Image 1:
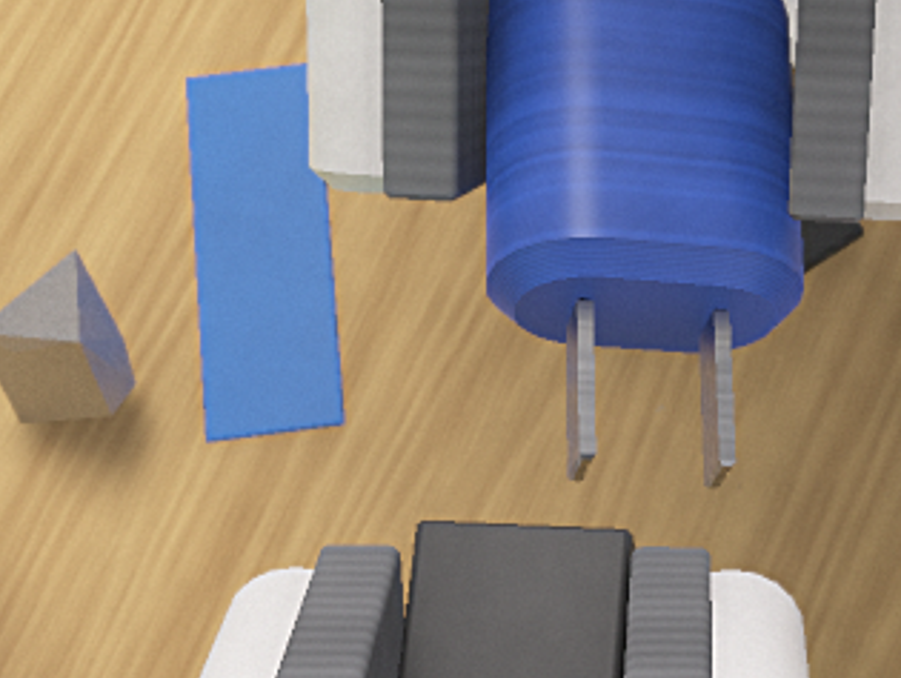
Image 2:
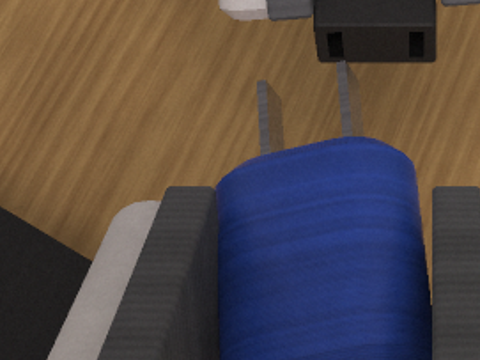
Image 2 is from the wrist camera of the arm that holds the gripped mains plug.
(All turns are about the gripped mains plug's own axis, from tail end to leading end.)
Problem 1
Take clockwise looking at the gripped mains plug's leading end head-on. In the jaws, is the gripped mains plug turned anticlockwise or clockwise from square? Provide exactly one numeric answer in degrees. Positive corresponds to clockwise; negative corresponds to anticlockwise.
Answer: 15.5
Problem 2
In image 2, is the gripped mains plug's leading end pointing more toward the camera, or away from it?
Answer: away
